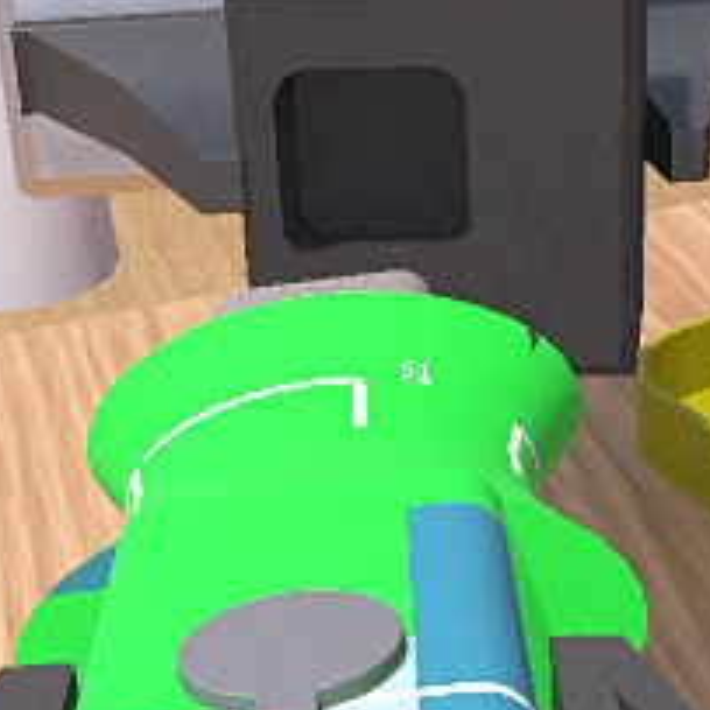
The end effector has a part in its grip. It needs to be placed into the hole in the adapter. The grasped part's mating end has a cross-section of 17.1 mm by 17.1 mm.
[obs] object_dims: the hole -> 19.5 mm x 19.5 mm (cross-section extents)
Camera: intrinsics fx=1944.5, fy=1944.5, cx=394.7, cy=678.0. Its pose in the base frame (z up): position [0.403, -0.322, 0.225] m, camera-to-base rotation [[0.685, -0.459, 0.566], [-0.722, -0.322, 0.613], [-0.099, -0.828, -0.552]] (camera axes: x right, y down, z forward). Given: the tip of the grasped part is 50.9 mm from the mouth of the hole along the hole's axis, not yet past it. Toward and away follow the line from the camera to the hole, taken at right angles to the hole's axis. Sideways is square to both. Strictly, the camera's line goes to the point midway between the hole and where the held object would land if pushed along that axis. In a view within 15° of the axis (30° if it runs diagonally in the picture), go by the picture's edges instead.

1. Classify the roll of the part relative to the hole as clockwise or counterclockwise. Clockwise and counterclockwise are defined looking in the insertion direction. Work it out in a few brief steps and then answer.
Across its tip, its midline runs from (231, 395) to (436, 369)
Matched to the hole, that would run from (230, 387) to (436, 377)
So it's rolled about 4° counterclockwise
Answer: Counterclockwise
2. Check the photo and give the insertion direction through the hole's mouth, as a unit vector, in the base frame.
[0.81, 0.58, -0.10]
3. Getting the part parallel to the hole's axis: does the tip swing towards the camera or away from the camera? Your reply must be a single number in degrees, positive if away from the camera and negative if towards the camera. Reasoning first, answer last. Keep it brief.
Tip at (333, 382)
50 mm back along its center line: (327, 679)
If it were straight, that would be at (182, 682)
The difference has a component of 67.7 px towards the camera
At about 15.29 px/mm, that's 67.7 / 15.29 = 4.4 mm
Its back end leans asin(4.4 / 50) = 5° that way, so its tip points away from the camera
Answer: -5
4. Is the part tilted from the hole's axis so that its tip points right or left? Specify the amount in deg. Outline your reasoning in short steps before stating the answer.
Tip at (333, 382)
50 mm back along its center line: (327, 679)
If it were straight, that would be at (182, 682)
The difference has a component of 123.5 px right
At about 17.78 px/mm, that's 123.5 / 17.78 = 6.9 mm
Its back end leans asin(6.9 / 50) = 8° that way, so its tip points left
Answer: 8° left
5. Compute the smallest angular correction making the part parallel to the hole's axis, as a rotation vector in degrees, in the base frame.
[-1, 0, -9]
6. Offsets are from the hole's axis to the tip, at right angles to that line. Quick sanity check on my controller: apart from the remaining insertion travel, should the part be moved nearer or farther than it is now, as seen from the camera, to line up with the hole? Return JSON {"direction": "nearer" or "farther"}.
{"direction": "nearer"}
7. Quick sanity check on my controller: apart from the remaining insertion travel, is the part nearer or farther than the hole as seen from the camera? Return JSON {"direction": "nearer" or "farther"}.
{"direction": "farther"}
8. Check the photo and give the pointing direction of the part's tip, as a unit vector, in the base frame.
[0.70, 0.71, -0.10]
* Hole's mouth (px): (372, 167)
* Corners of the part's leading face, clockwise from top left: (214, 295), (424, 269), (447, 465), (247, 490)
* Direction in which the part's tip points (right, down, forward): [-0.02, -0.47, 0.88]
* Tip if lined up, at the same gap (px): (272, 325)
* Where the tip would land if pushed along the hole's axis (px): (419, 213)
